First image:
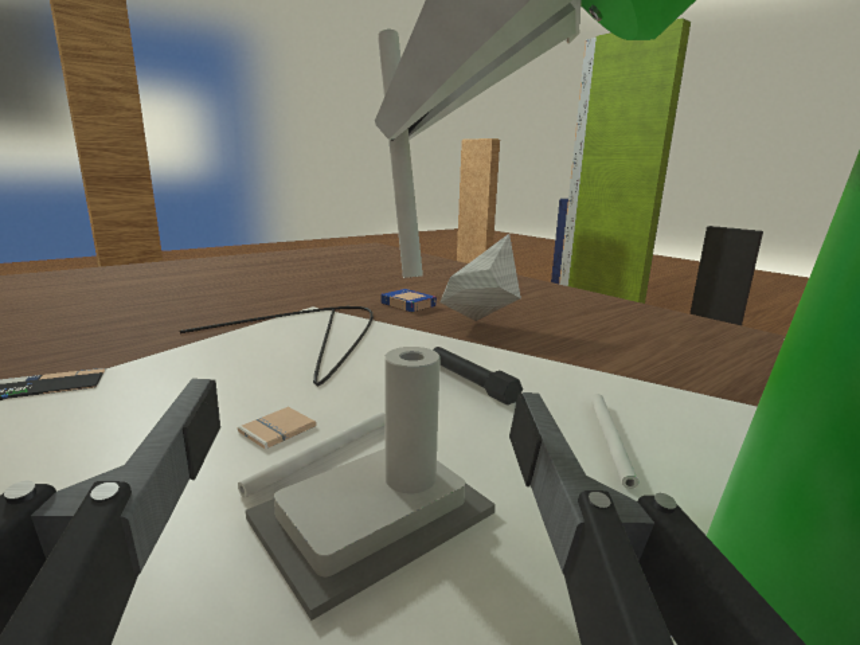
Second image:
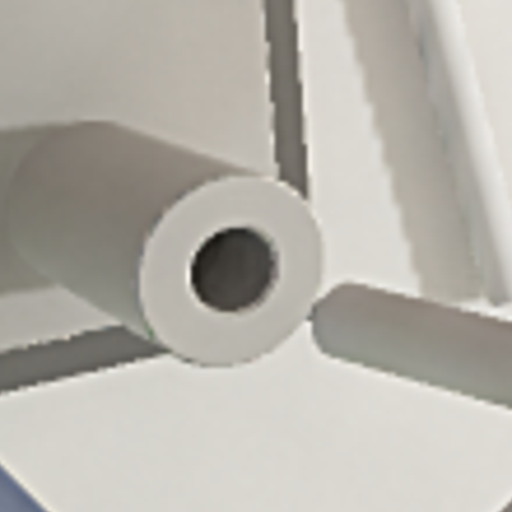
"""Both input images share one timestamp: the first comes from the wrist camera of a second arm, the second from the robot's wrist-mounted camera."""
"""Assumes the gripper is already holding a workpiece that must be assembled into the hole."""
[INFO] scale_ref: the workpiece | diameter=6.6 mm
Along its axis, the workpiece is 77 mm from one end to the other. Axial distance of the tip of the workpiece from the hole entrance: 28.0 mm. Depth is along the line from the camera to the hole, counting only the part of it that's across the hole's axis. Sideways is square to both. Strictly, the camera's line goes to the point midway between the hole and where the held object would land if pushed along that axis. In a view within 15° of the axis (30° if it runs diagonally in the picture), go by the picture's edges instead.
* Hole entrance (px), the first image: (412, 355)
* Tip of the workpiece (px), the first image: (412, 276)
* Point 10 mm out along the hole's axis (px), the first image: (412, 328)
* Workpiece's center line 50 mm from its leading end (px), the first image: (397, 121)
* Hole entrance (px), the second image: (234, 270)
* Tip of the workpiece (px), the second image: (343, 319)
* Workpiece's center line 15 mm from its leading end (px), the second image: (455, 349)
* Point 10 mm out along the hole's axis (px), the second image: (270, 287)
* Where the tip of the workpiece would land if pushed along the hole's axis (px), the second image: (233, 266)
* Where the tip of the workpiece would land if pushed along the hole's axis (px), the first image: (411, 356)

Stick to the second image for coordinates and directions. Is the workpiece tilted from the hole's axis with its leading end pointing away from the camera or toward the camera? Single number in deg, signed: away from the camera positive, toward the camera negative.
-13

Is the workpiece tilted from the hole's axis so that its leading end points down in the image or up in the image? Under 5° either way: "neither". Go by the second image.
Down

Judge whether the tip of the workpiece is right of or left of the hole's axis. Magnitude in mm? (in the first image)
0 mm

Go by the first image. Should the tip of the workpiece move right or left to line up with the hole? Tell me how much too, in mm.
0 mm
